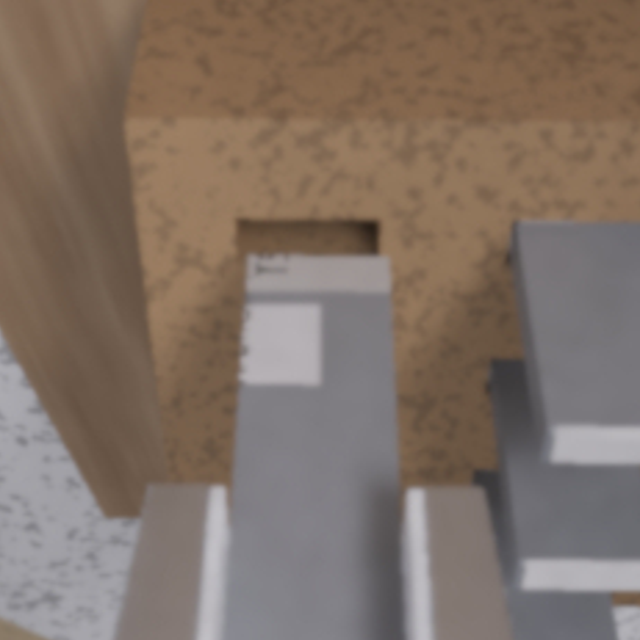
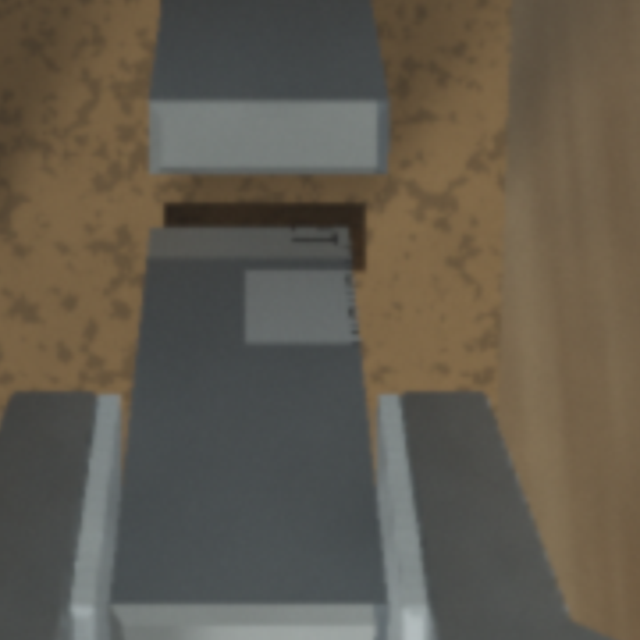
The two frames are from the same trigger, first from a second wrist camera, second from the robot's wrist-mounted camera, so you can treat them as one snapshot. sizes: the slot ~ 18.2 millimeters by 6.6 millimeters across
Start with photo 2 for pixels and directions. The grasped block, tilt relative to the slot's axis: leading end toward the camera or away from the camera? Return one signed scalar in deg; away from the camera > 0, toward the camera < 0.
0
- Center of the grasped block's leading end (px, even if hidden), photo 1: (318, 269)
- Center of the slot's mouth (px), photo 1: (307, 240)
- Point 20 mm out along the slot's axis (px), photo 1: (305, 347)
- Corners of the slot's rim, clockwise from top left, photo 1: (234, 218), (381, 219), (378, 262), (236, 261)
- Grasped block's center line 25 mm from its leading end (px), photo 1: (316, 411)
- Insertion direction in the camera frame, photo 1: [0.02, -0.77, 0.64]
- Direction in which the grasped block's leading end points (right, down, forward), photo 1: [0.02, -0.77, 0.64]
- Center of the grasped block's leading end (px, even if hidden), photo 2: (248, 252)
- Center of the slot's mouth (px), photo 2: (264, 237)
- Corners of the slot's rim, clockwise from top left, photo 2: (162, 202), (367, 202), (366, 271), (163, 271)
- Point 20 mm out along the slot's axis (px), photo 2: (266, 336)
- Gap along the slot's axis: 4.8 mm
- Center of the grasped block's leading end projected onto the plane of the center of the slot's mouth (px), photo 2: (248, 230)
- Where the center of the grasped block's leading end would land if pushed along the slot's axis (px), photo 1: (318, 245)
